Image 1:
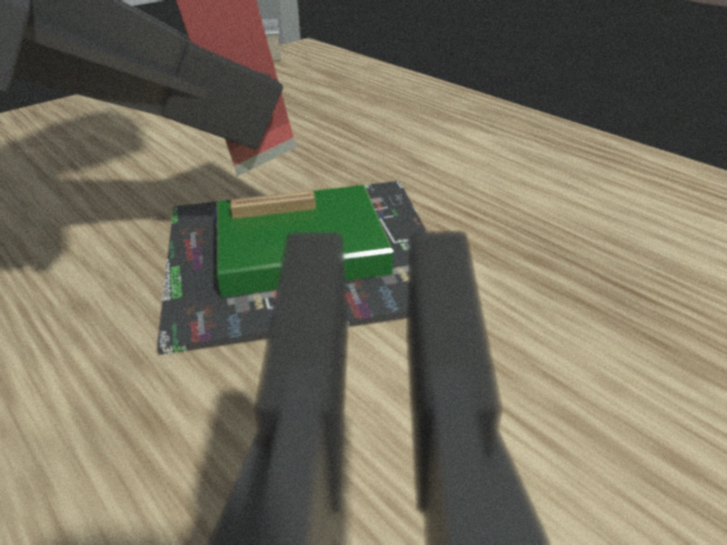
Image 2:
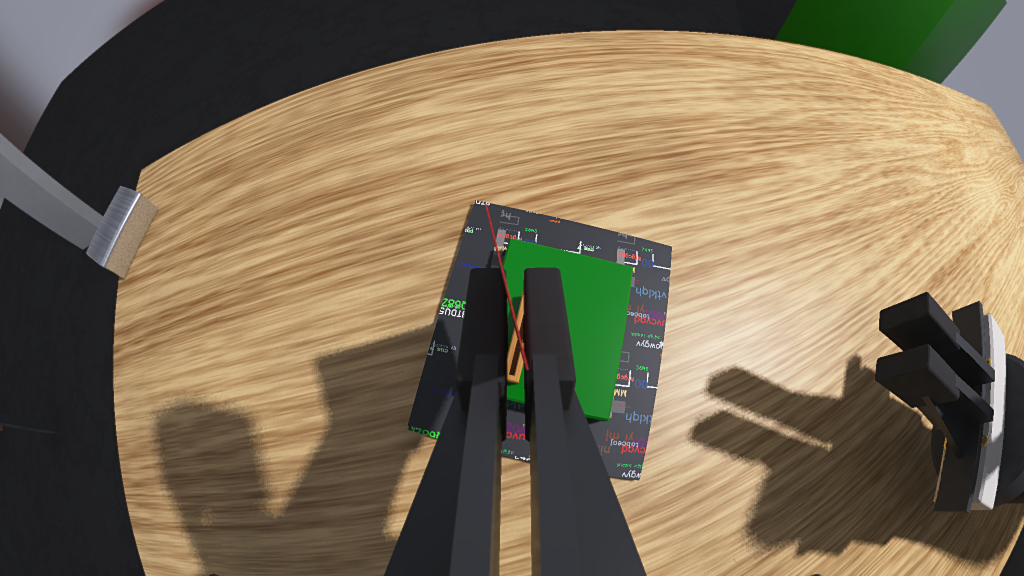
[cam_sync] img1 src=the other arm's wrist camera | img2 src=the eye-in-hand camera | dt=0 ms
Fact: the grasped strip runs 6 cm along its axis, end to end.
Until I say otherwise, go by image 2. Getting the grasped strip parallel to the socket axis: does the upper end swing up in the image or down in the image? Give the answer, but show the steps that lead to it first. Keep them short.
Tip at (514, 324)
50 mm back along its center line: (508, 295)
If it were straight, that would be at (523, 252)
The difference has a component of 41.6 px down in the image
At about 5.43 px/mm, that's 41.6 / 5.43 = 7.7 mm
Its upper end leans asin(7.7 / 50) = 9° that way, so its tip points up in the image
=> up

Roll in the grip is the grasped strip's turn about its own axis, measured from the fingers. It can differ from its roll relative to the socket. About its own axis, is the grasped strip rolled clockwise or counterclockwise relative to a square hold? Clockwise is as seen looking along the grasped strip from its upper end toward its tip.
counterclockwise

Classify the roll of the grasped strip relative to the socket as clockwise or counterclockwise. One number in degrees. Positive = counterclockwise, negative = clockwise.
27

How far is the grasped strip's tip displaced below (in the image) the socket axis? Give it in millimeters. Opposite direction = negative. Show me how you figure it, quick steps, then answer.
Tip at (514, 324), socket at (520, 335)
Gap along the axis ≈ 13.6 mm
Pushed straight in, it lands at (513, 334)
Its miss has a component of 1.6 px up in the image
Scale that way ≈ 2.95 px/mm
Offset = 1.6 / 2.95 = 0.5 mm
=> -0.5

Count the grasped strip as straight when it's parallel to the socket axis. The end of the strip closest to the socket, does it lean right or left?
It leans right.

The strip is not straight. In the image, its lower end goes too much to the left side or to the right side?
right

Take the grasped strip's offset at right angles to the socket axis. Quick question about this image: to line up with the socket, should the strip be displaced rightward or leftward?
It should be displaced rightward.
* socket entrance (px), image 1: (272, 198)
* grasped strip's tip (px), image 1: (267, 161)
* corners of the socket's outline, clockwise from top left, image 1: (235, 201), (308, 192), (308, 195), (236, 203)
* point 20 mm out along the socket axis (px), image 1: (266, 147)
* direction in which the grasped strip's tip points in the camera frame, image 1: [0.18, 0.79, 0.59]
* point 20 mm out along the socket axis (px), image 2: (524, 320)
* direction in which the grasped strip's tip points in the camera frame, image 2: [0.04, 0.18, 0.98]
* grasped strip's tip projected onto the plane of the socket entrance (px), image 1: (271, 194)
